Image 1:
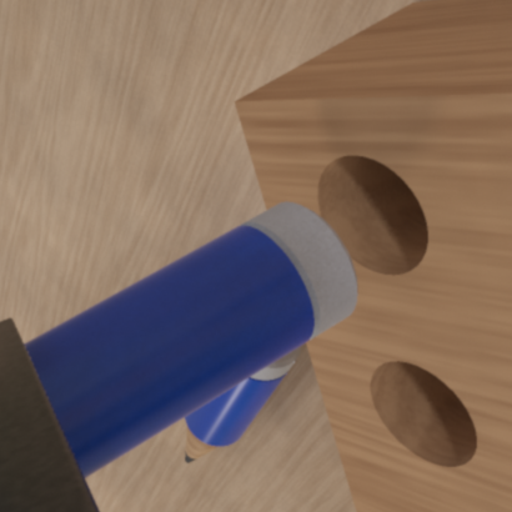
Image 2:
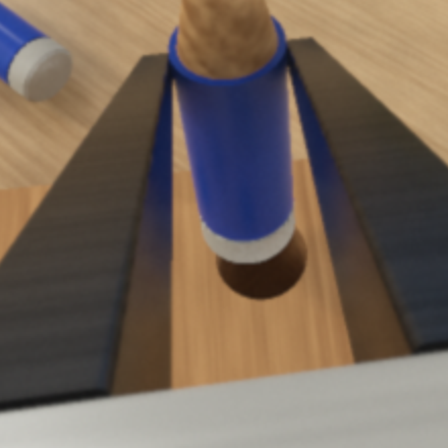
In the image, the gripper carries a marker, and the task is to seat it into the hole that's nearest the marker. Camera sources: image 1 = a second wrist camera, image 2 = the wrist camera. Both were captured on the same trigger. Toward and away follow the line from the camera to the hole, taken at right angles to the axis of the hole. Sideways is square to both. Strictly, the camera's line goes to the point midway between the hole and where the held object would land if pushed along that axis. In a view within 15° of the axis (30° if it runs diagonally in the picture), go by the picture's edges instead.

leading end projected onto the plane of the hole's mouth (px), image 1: (359,227)
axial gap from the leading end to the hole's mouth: 9.9 mm
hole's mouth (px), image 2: (261,254)
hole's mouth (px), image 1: (370,216)
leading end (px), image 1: (315,258)
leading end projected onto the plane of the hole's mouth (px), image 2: (250,244)
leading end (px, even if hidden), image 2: (248,224)
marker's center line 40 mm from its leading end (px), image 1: (82,394)
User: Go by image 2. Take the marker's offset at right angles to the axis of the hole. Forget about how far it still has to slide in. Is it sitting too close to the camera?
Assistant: No
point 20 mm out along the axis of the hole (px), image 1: (277,281)
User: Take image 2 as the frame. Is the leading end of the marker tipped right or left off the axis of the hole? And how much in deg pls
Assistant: right, 0.5 degrees
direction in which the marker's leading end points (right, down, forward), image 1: [0.84, -0.44, 0.31]
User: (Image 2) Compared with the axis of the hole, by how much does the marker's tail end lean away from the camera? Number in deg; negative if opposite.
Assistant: +9.1
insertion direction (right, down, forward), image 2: [0.01, 0.61, 0.80]
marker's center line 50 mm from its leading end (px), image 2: (228,49)
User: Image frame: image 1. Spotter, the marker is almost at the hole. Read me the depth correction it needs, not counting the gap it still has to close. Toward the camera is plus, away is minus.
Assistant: +3.3 mm
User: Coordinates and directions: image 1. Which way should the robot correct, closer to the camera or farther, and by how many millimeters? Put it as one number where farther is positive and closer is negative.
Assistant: -3.3 mm
